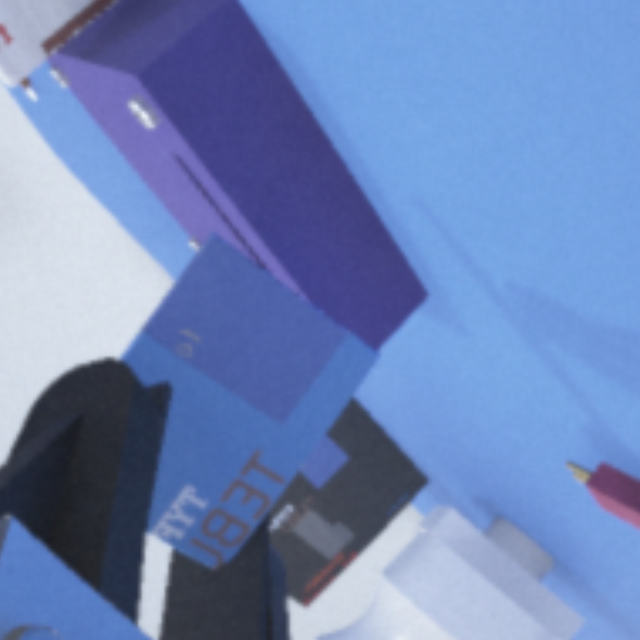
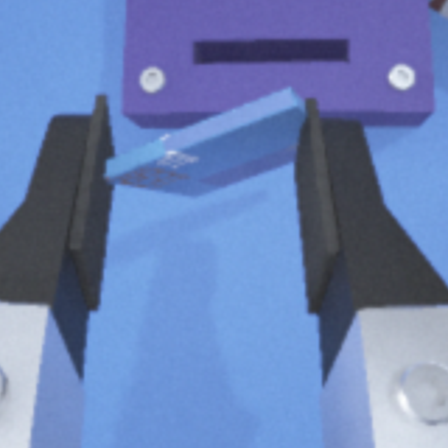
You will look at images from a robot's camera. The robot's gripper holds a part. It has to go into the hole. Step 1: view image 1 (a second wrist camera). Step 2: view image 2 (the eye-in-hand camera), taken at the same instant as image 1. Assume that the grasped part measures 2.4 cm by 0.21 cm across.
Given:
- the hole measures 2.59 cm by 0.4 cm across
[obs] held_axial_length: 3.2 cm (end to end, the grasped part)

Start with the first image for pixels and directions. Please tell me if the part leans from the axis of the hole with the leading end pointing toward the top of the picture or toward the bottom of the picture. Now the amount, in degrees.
up, 10 degrees
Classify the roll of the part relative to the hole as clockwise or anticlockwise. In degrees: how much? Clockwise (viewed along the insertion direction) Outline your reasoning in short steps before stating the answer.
Across its leading end, its midline runs from (214, 232) to (377, 353)
Matched to the hole, that would run from (226, 238) to (361, 343)
So it's rolled about 18° anticlockwise
Final answer: anticlockwise, 18 degrees
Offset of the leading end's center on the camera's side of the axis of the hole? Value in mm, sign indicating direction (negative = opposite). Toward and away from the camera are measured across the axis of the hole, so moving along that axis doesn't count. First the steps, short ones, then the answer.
The first image: leading end at (299, 296), hole at (230, 226)
The second image: leading end at (263, 166), hole at (270, 50)
Let g be the gap along the axis, d the offset away from the first image's camera, and s the offset downward in the first image
s ≈ 11.7 mm
In the first image it looks -0.2 mm out along the axis: 0.99 g + 0.15 d - 0.01 s = -0.2
In the second image it looks -17.7 mm out along the axis: 0.31 g + 0.86 d - 0.41 s = -17.7
Solving: g = 2.3 mm, d = -15.8 mm
Final answer: 15.8
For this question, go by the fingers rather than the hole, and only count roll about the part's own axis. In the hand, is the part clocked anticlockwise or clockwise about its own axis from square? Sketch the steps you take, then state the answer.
Across its leading end, its midline runs from (214, 232) to (377, 353)
Square in the fingers, that would run from (226, 238) to (361, 343)
So it's rolled about 18° anticlockwise
Final answer: anticlockwise
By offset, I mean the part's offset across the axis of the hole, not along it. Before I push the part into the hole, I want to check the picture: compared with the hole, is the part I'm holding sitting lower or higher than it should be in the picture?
lower
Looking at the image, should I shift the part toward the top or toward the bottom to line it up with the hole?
Shift it toward the top of the image.
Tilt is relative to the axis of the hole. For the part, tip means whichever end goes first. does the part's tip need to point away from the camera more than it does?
yes
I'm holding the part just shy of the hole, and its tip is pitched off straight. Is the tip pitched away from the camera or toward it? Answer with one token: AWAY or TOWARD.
TOWARD
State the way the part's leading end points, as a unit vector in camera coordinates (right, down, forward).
[0.58, -0.79, 0.19]
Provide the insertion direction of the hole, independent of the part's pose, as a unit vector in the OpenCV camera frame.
[0.69, -0.66, 0.28]
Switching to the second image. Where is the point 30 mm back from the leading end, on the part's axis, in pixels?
(196, 138)
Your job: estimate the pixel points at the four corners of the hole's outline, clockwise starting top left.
(193, 41), (348, 38), (349, 61), (192, 63)
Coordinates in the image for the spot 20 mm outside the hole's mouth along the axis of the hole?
(263, 6)
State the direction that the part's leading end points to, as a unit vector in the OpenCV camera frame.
[0.31, 0.06, 0.95]
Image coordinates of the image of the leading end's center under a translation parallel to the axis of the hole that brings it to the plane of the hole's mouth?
(264, 168)
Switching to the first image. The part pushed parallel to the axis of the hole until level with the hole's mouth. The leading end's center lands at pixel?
(314, 281)
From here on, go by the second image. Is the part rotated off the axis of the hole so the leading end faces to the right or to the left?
right
